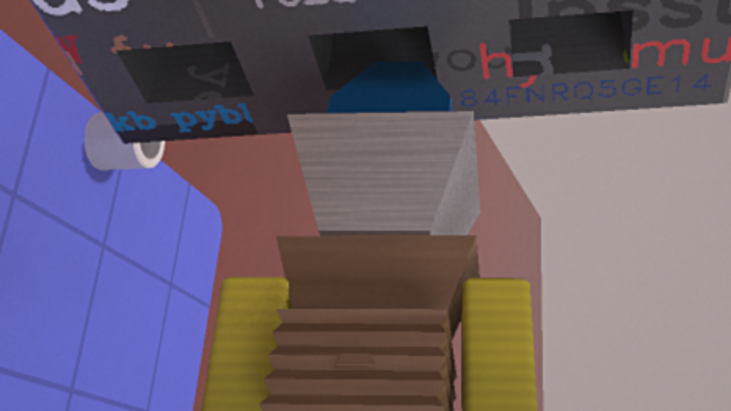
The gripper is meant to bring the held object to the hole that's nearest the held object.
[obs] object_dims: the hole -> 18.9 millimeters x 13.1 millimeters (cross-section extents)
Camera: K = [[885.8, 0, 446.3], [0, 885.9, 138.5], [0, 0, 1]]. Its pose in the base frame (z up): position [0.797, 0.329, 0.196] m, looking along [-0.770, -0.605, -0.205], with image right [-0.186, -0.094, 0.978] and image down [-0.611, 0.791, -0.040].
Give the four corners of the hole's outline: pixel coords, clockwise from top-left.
(307, 35), (427, 25), (438, 82), (326, 90)

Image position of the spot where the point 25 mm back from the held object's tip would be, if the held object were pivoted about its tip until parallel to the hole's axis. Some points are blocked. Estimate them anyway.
(392, 201)

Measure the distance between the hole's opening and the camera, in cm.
14.3 cm

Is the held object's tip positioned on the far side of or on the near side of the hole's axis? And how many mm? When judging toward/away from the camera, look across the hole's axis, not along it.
0.4 mm to the far side

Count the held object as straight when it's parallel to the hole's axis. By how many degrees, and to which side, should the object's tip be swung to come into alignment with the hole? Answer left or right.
2 degrees, left

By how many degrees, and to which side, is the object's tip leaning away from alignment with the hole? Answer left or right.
2 degrees, right

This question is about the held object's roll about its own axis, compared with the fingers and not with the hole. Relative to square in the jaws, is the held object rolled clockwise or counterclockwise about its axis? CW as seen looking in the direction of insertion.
counterclockwise

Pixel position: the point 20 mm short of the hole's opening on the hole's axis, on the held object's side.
(367, 158)

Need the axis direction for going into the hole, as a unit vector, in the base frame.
[0.00, -1.00, -0.09]

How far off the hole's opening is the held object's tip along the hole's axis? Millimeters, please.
2.0 mm

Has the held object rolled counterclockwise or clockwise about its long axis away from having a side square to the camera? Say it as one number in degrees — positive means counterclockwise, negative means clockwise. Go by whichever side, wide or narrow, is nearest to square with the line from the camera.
10

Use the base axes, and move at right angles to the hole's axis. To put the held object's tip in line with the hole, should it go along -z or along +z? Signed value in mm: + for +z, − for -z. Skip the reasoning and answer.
-3.8

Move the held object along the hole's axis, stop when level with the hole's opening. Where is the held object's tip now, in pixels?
(400, 63)

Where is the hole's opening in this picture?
(374, 59)

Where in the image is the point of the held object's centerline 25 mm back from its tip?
(386, 199)

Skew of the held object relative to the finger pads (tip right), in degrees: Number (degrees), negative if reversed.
2

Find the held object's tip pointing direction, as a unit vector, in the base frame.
[-0.02, -1.00, -0.06]

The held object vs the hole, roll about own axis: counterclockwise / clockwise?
clockwise

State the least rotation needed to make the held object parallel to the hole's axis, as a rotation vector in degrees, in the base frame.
[2, 0, 1]

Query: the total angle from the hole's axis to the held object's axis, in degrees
2
